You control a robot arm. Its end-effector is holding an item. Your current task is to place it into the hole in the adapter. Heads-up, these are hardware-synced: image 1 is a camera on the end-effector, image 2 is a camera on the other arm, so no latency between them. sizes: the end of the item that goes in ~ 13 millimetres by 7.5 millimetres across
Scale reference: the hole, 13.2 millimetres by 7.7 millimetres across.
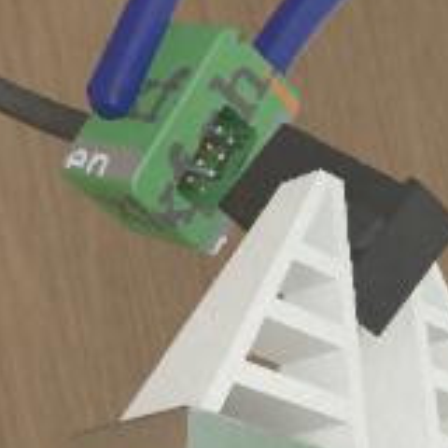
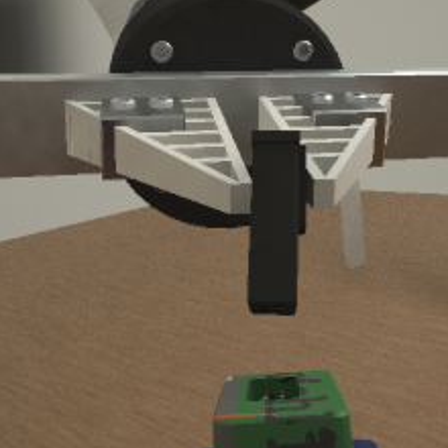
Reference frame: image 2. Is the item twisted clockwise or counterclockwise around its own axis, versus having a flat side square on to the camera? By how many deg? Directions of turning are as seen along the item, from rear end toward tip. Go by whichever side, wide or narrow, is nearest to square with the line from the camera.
1 deg clockwise
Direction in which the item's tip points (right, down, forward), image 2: [-0.03, 0.90, -0.44]
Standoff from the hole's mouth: 11 mm
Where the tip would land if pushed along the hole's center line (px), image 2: x=277, y=385
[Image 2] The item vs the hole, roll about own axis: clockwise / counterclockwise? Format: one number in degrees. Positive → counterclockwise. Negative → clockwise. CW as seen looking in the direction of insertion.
-1
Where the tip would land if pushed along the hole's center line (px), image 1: x=209, y=167
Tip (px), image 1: x=268, y=179
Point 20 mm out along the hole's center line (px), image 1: x=329, y=184
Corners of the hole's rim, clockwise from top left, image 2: x=248, y=379, x=296, y=376, x=300, y=398, x=245, y=401
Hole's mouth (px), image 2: x=272, y=388
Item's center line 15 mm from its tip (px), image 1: x=334, y=220
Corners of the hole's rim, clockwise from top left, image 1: x=225, y=101, x=260, y=135, x=210, y=221, x=173, y=189
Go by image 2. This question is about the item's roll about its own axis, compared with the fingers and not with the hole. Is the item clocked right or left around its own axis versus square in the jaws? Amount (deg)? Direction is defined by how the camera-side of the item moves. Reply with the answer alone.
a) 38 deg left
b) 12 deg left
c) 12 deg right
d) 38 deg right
b
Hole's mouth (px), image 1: x=218, y=161
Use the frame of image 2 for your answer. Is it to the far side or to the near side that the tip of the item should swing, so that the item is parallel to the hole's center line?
Far side
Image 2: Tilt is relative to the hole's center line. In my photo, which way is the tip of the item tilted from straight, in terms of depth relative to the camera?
Toward the camera
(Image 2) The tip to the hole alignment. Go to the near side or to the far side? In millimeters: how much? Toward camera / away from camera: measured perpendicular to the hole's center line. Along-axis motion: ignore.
1 mm to the near side
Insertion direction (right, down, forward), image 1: [-0.69, -0.04, 0.72]
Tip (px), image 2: x=272, y=309
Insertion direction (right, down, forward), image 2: [0.06, 0.98, -0.21]
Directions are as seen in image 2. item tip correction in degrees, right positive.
5
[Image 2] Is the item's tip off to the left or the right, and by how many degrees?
The left, 5°
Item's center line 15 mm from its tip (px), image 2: x=274, y=215
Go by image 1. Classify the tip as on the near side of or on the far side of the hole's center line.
Near side
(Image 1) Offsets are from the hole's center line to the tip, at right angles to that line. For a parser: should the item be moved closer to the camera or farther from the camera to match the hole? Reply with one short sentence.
It should be moved farther from the camera.
